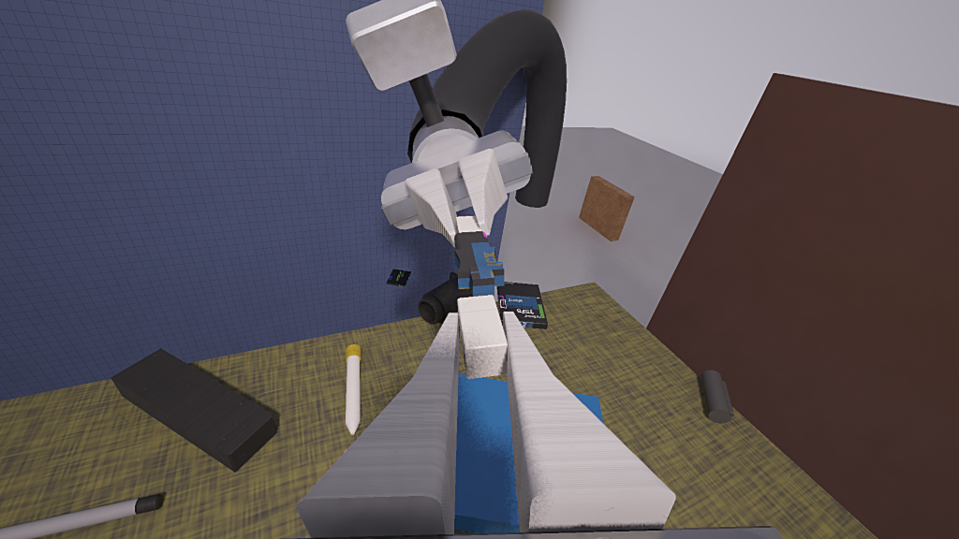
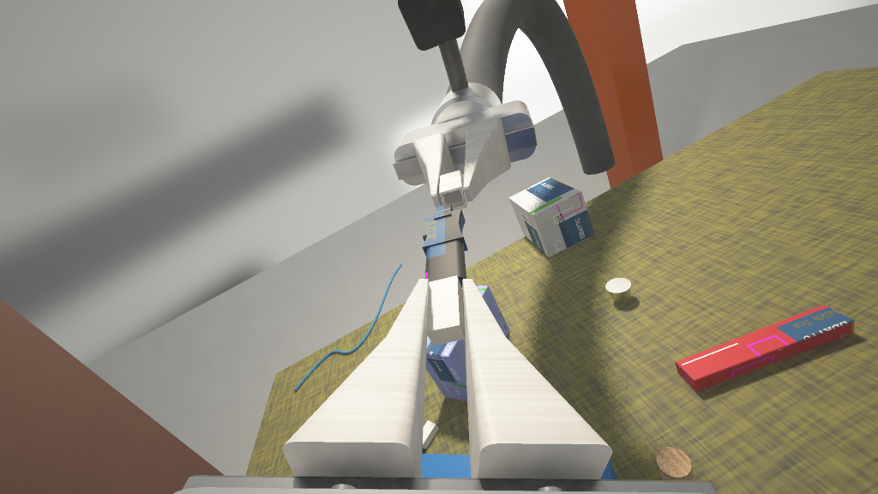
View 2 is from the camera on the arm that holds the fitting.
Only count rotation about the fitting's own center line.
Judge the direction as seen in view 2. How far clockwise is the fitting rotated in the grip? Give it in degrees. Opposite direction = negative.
-17
